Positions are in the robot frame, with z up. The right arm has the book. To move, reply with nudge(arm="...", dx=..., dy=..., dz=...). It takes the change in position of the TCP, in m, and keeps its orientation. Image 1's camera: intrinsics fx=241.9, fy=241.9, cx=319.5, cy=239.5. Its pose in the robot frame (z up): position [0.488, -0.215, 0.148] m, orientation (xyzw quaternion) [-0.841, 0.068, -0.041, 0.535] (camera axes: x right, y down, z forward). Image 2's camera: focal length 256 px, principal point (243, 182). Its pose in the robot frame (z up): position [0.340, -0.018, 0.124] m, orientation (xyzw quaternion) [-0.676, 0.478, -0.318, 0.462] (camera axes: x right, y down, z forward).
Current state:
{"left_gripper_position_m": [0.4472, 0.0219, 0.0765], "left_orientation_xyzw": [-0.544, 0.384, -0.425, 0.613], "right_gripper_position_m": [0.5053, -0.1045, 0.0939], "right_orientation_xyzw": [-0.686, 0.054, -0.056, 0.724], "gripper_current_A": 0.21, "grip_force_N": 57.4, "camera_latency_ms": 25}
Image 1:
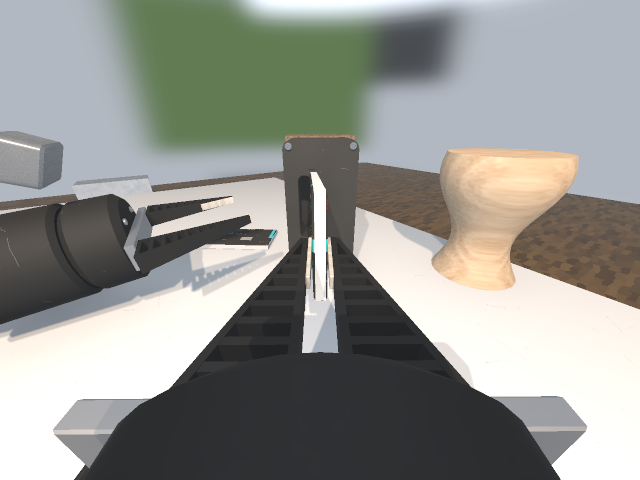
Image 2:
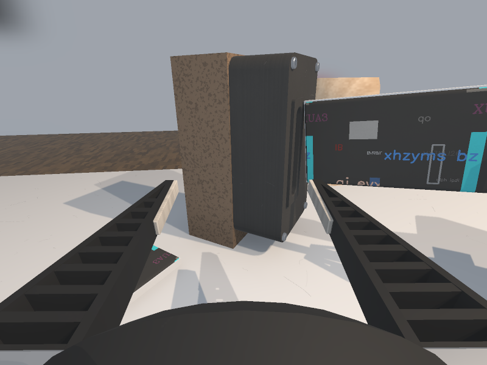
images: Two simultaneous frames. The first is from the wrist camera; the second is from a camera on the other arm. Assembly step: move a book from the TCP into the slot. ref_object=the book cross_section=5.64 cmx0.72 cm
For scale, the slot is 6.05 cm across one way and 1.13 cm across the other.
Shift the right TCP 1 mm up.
nudge(arm="right", dx=0.0000, dy=0.0000, dz=0.0010)
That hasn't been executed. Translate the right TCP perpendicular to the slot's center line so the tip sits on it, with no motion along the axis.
nudge(arm="right", dx=-0.0082, dy=0.0012, dz=-0.0058)
